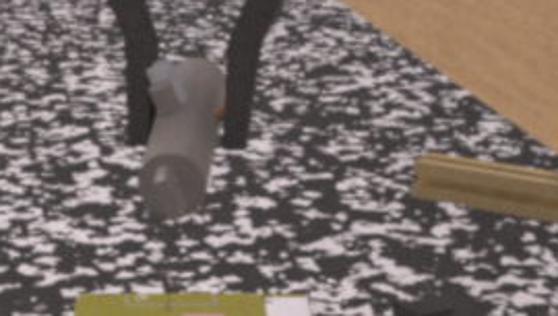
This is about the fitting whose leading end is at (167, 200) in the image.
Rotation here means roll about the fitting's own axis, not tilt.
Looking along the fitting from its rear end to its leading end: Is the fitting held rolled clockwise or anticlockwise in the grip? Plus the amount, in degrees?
Clockwise, 21°
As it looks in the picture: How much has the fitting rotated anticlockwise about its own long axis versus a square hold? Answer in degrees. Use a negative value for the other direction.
21
